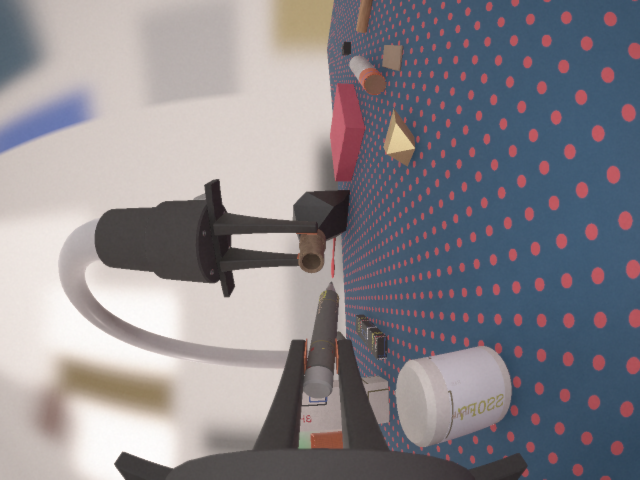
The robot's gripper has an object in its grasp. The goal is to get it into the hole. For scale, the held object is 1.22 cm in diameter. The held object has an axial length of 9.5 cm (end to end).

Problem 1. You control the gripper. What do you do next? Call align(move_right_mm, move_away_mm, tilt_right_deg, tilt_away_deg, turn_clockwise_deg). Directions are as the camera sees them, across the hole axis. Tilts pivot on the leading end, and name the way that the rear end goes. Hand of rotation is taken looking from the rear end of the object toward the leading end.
align(-13.9, -10.6, 5, 6, 0)
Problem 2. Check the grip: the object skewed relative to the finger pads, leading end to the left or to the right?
Right
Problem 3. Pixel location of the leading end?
[331, 282]
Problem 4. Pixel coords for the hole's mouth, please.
[311, 262]
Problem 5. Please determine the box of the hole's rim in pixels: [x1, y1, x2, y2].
[302, 254, 320, 270]
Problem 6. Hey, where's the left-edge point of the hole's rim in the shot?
[301, 262]
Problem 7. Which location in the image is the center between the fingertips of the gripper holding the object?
[321, 346]
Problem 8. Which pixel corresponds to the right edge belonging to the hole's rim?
[320, 262]
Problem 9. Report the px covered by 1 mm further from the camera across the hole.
1.2
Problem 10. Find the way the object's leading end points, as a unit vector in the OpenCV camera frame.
[0.09, -0.32, 0.94]
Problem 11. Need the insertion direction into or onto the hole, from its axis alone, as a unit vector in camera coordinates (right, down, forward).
[0.01, -0.42, 0.91]
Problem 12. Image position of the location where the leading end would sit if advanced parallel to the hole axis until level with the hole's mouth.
[331, 275]
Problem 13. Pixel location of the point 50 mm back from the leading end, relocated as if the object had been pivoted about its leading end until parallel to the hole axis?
[333, 333]
